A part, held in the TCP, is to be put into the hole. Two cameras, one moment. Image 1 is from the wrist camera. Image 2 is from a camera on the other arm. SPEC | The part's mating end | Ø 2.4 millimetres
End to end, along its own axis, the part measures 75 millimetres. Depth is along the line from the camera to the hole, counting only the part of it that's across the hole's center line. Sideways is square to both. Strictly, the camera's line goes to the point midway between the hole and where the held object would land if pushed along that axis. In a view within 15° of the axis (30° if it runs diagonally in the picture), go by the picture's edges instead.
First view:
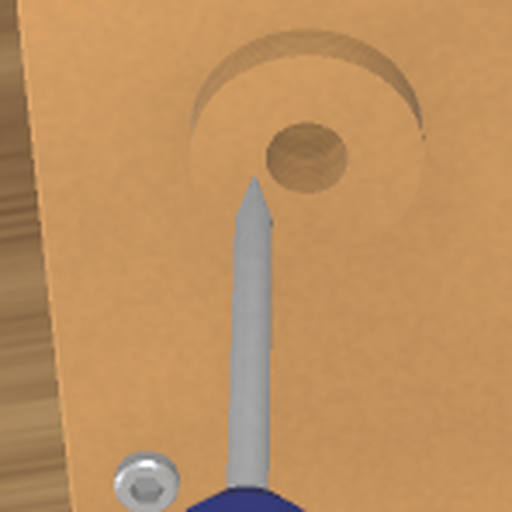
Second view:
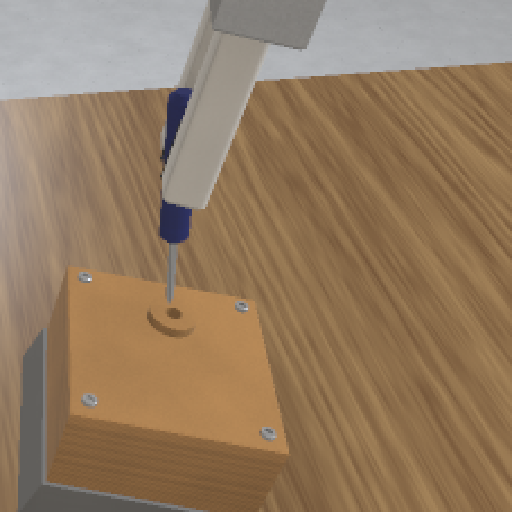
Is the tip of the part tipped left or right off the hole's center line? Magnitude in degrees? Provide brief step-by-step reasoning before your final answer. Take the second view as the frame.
Tip at (169, 304)
50 mm back along its center line: (179, 169)
If it were straight, that would be at (220, 175)
The difference has a component of 40.6 px left
At about 3.58 px/mm, that's 40.6 / 3.58 = 11.3 mm
Its back end leans asin(11.3 / 50) = 13° that way, so its tip points right
So: Right, 13 degrees
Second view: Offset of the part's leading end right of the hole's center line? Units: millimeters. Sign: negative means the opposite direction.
-2.2
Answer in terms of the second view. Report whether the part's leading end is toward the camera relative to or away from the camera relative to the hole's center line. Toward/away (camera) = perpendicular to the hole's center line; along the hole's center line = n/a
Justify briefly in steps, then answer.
The second view: tip at (169, 304), hole at (173, 312)
The first view: tip at (254, 178), hole at (306, 158)
Let g be the gap along the axis, d the offset away from the second view's camera, and s the offset to the right in the second view
s ≈ -2.2 mm
In the second view it looks 1.9 mm out along the axis: 0.79 g + 0.62 d = 1.9
In the first view it looks -3.4 mm across the axis (right is positive): -0.96 d + 0.29 s = -3.4
Solving: g = 0.1 mm, d = 2.9 mm
So: Away
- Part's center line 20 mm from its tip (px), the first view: (248, 436)
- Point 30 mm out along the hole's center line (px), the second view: (203, 238)
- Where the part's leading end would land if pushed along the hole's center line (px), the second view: (168, 304)
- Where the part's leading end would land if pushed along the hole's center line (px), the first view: (254, 177)
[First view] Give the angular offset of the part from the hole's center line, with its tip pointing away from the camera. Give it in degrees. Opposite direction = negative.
-13
